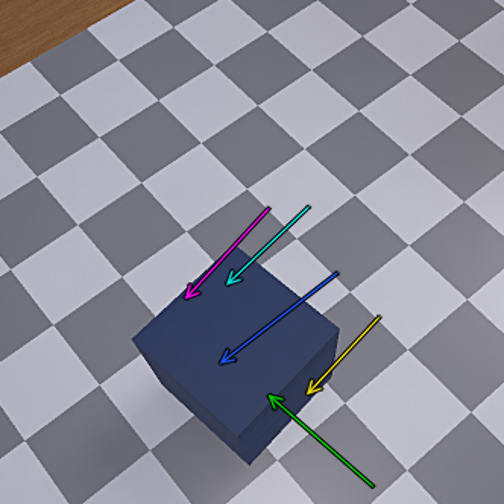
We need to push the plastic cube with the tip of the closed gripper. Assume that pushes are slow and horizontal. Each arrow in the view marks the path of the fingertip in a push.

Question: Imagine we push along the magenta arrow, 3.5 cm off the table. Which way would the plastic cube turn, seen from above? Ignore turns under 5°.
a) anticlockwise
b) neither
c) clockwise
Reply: a
